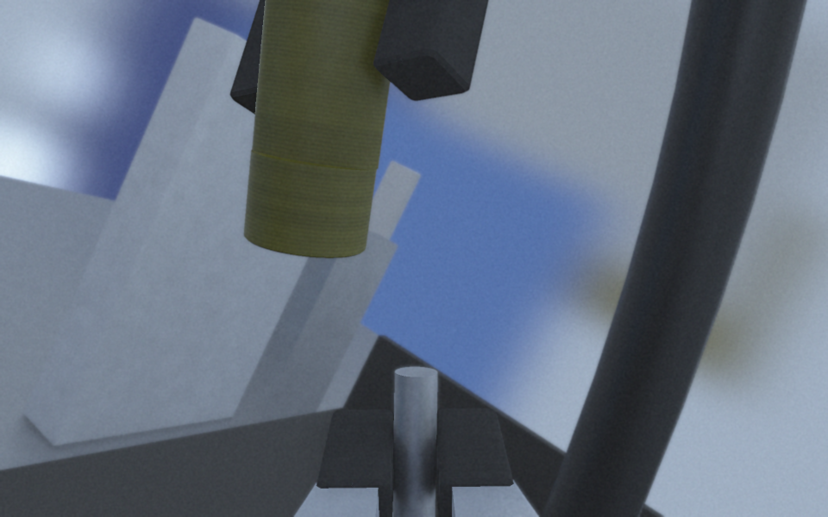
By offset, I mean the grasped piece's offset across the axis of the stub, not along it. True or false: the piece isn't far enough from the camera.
False
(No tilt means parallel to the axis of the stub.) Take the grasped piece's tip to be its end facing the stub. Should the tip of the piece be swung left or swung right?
It should be swung right.
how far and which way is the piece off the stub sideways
15.0 mm left
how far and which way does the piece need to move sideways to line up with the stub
15.0 mm right
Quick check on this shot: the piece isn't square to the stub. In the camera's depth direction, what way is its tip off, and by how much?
Away from the camera, 11°
